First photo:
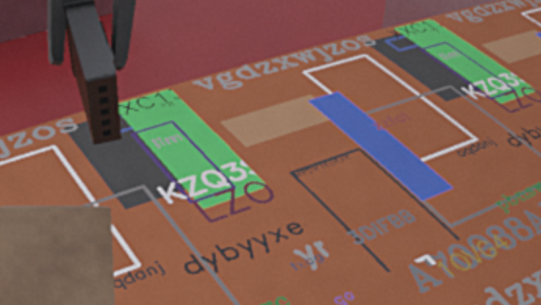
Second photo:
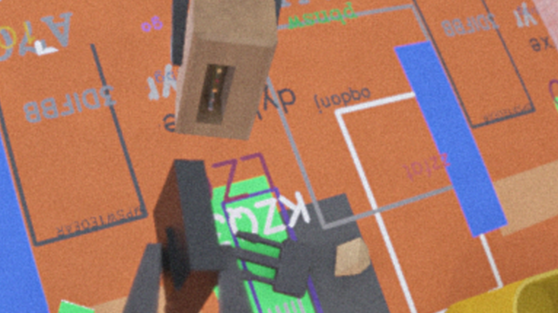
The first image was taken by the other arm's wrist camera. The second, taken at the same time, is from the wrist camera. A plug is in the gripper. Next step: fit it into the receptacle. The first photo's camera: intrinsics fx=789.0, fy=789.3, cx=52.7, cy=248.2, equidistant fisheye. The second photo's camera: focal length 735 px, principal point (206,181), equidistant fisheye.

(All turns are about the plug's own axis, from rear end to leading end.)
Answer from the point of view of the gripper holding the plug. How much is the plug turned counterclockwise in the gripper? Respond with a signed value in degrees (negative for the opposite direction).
-14

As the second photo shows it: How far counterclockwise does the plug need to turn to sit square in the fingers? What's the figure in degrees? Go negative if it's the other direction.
14

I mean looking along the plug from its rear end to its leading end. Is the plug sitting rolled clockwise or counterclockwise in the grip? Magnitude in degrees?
clockwise, 14 deg
